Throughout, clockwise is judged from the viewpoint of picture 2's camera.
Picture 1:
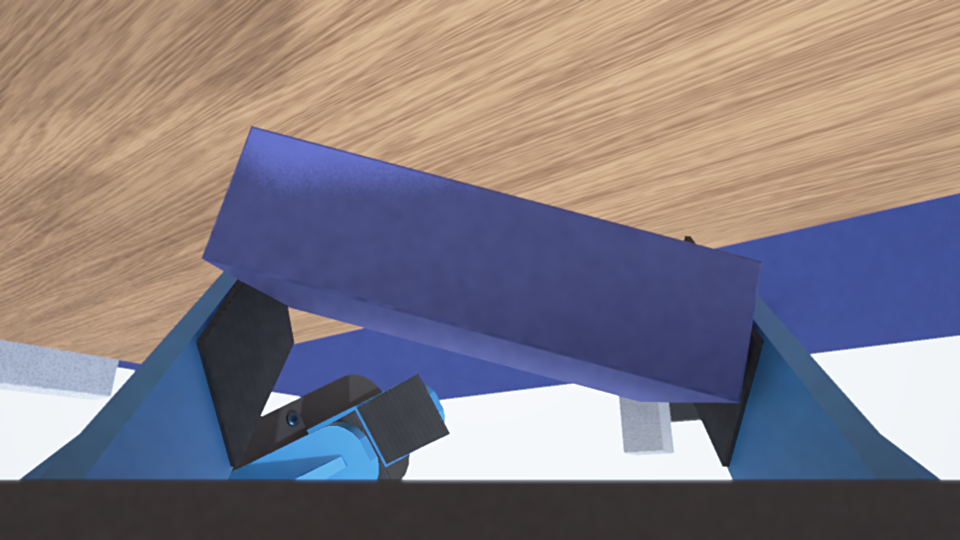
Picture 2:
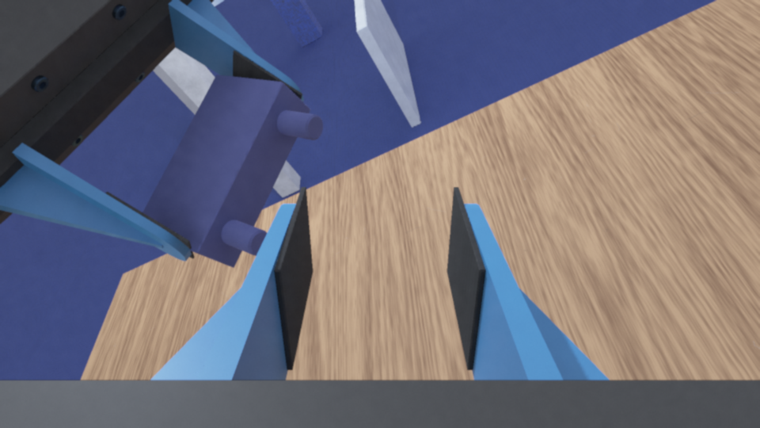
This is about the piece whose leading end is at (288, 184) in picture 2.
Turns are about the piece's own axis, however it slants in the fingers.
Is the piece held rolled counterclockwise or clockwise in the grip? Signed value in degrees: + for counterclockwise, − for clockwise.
+15
